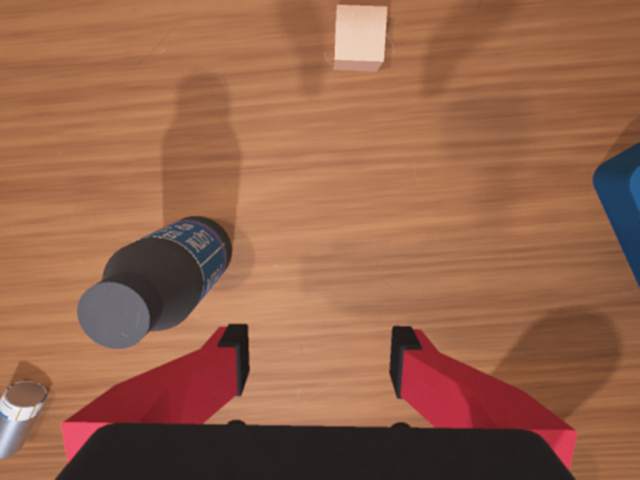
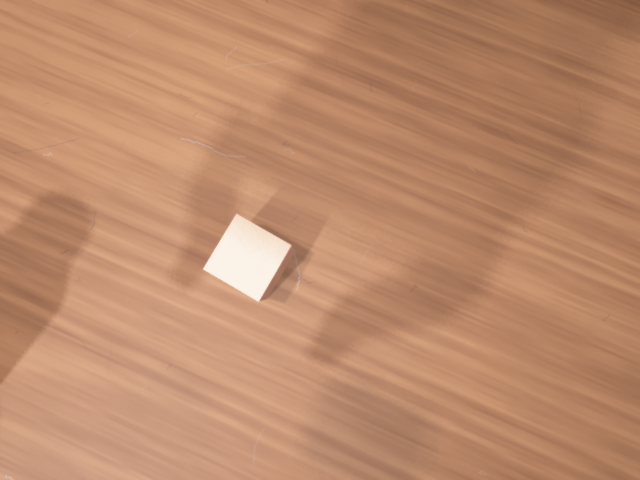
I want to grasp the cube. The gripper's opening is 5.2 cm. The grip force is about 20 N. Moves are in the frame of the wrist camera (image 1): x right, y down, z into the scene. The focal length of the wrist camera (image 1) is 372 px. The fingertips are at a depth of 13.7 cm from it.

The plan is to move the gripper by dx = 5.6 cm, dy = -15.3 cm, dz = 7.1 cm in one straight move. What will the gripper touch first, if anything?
The cube
